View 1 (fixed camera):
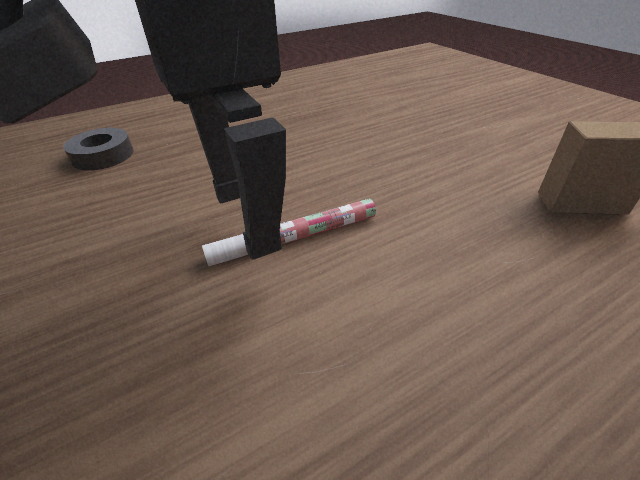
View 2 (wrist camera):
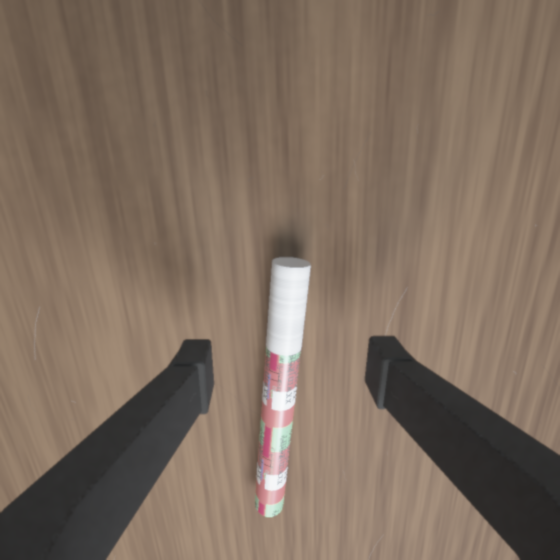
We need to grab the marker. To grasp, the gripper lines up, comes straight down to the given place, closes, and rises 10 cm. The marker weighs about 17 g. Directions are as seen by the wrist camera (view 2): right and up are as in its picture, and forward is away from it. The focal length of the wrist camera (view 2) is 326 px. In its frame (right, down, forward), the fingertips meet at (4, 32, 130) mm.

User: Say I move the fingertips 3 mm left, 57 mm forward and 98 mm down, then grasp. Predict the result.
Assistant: It's held firmly, and lifts cleanly.

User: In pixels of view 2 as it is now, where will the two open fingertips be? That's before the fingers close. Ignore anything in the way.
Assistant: (227, 509) and (334, 505)

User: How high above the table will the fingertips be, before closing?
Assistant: 7 mm

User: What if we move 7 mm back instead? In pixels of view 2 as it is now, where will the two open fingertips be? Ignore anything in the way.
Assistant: (209, 367) and (370, 363)

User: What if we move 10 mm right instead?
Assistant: (238, 362) and (390, 359)

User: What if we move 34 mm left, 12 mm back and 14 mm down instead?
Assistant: (112, 409) and (282, 404)

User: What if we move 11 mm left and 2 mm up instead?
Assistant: (184, 357) and (337, 354)

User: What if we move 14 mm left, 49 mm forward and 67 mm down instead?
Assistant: (205, 463) and (316, 459)
